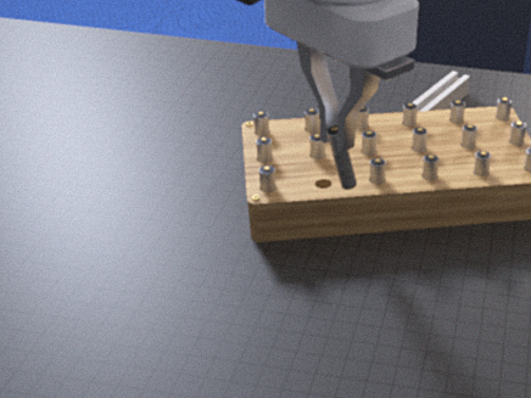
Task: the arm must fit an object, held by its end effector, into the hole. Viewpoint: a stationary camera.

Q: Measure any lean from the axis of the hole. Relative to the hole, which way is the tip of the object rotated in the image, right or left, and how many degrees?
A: Right, 11.7 degrees

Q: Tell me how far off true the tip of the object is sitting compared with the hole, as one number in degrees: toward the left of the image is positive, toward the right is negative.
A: -11.7°

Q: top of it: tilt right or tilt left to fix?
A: right

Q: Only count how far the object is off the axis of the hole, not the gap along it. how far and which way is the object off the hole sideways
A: 16.8 mm right

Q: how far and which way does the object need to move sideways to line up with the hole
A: 16.8 mm left

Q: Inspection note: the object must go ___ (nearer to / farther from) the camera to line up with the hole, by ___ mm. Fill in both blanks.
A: Farther from, 13.0 mm

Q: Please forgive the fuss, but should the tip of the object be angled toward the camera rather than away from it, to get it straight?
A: Yes
